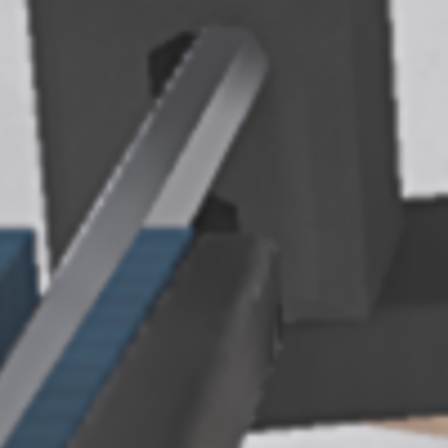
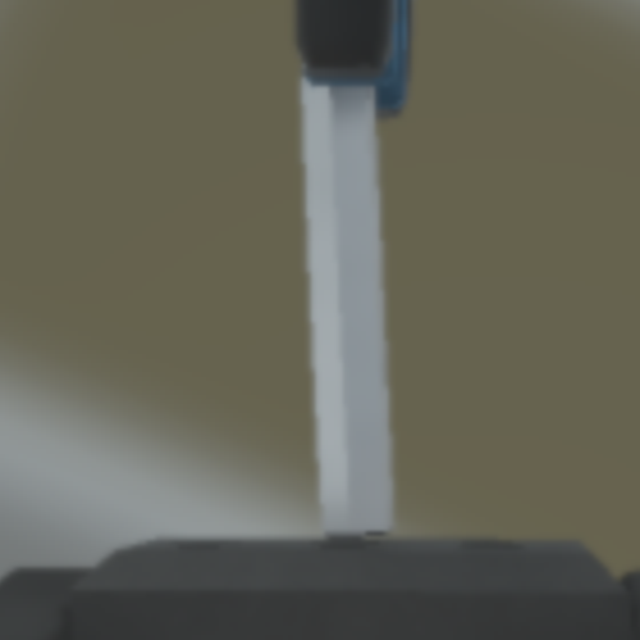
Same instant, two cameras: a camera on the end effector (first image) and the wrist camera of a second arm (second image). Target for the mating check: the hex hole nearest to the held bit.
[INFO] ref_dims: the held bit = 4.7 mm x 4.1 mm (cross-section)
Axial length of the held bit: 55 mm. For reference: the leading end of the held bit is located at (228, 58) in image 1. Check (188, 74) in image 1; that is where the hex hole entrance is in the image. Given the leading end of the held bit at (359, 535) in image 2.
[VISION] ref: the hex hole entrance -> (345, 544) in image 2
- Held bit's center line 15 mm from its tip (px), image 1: (163, 175)
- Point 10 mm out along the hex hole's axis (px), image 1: (142, 139)
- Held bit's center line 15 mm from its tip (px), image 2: (347, 298)
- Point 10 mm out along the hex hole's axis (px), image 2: (346, 389)
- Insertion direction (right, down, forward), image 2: [-0.01, 0.99, 0.15]
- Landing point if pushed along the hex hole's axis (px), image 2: (359, 546)
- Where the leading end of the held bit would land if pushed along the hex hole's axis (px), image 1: (231, 54)
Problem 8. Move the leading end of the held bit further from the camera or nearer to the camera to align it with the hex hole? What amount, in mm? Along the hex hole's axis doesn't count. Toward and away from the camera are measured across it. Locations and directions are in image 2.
Further, 2.5 mm
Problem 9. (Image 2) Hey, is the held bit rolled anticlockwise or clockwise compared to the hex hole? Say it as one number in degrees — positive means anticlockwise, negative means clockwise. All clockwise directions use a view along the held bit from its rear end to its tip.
+22
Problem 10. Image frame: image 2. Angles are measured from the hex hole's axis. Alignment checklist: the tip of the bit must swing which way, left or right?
left
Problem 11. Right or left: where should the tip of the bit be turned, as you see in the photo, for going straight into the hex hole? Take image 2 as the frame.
left
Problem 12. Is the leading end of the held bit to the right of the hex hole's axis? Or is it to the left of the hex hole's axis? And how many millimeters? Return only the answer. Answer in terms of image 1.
Right, 2.4 mm
